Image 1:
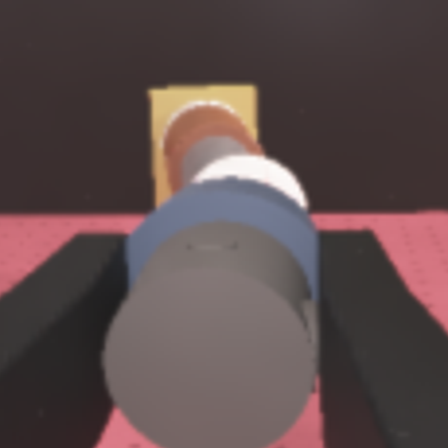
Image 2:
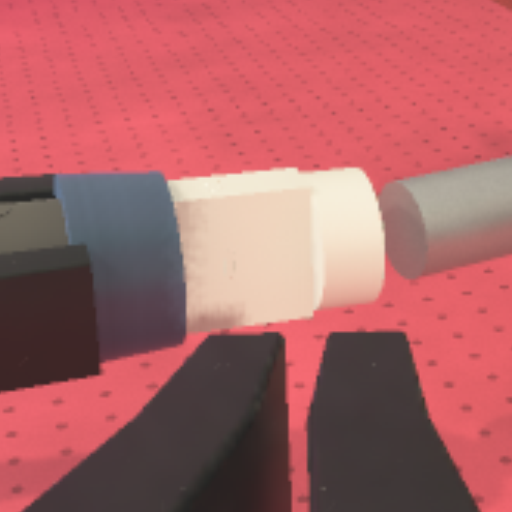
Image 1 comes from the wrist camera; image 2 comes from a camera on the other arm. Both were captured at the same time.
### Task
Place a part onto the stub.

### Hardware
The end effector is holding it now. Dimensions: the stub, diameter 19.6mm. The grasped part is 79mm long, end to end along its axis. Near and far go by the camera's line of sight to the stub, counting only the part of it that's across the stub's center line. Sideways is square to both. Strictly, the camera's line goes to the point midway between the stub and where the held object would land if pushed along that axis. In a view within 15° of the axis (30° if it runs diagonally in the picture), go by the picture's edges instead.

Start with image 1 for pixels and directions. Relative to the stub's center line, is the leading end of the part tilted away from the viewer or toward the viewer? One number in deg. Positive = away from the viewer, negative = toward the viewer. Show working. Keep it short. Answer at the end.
Leading end at (244, 216)
50 mm back along its center line: (226, 294)
If it were straight, that would be at (282, 301)
The difference has a component of 26.8 px toward the viewer
At about 6.04 px/mm, that's 26.8 / 6.04 = 4.4 mm
Its tail end leans asin(4.4 / 50) = 5° that way, so its leading end points away from the viewer
Answer: +5
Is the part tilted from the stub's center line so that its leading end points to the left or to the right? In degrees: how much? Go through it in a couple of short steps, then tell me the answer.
Leading end at (244, 216)
50 mm back along its center line: (226, 294)
If it were straight, that would be at (282, 301)
The difference has a component of 49.3 px to the left
At about 6.51 px/mm, that's 49.3 / 6.51 = 7.6 mm
Its tail end leans asin(7.6 / 50) = 9° that way, so its leading end points to the right
Answer: right, 9°
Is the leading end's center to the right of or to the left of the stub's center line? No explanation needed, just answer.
right
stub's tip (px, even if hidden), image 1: (234, 212)
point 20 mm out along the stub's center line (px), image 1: (245, 239)
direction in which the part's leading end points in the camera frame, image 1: [0.06, -0.21, 0.98]
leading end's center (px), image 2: (363, 235)
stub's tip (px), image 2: (401, 230)
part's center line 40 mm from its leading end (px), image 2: (154, 260)
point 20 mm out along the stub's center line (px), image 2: (309, 252)
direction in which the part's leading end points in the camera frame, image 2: [0.96, -0.12, 0.27]
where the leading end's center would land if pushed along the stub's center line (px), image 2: (404, 225)
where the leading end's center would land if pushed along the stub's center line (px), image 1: (239, 205)
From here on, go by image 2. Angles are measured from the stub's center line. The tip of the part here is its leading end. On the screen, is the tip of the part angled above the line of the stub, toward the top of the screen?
No
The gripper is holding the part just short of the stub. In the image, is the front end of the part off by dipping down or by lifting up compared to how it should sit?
down
